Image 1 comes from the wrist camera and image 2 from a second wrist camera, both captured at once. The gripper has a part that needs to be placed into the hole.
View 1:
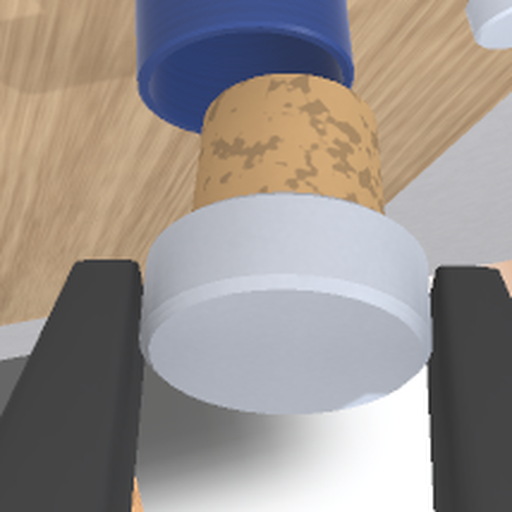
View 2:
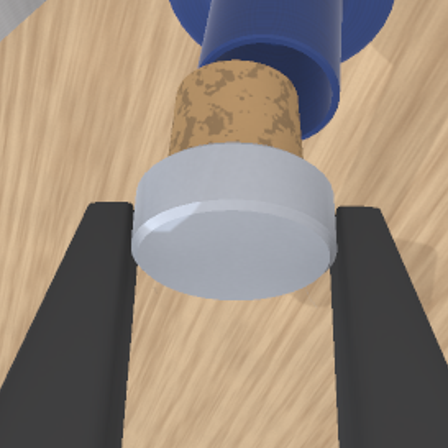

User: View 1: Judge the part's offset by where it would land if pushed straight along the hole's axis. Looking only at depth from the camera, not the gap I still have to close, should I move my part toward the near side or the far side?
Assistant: Toward the near side.
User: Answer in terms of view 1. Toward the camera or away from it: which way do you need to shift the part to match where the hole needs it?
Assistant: Toward
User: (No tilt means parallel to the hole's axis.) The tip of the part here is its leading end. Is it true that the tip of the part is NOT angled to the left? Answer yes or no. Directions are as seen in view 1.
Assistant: yes
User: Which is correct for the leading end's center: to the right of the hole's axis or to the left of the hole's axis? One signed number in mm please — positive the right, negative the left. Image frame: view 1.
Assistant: 4.4
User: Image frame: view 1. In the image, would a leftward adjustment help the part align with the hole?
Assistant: Yes
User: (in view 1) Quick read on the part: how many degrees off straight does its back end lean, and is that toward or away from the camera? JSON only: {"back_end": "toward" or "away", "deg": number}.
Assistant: {"back_end": "toward", "deg": 9.3}
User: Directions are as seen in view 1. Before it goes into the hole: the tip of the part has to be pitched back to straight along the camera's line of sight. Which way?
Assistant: Toward the lens
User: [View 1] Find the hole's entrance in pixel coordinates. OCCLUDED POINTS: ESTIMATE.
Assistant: (246, 86)
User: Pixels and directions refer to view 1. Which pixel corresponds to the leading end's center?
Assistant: (290, 130)
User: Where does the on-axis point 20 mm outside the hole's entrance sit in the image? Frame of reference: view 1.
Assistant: (258, 251)
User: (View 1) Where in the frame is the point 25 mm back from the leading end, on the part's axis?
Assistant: (286, 327)
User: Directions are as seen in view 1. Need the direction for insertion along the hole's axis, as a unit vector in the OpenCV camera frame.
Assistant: [-0.08, -0.92, 0.39]
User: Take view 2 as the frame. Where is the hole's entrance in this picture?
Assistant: (266, 95)
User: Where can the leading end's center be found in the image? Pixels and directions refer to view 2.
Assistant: (236, 101)
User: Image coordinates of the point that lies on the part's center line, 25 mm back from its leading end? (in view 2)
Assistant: (234, 238)
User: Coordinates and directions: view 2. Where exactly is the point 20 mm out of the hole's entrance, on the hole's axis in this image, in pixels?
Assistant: (256, 184)
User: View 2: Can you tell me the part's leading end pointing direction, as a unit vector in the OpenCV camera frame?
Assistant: [0.01, -0.85, 0.53]
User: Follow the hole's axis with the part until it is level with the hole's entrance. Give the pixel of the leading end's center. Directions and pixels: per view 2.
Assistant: (239, 82)
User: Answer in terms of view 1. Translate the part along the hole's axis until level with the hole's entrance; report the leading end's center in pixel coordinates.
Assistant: (287, 95)
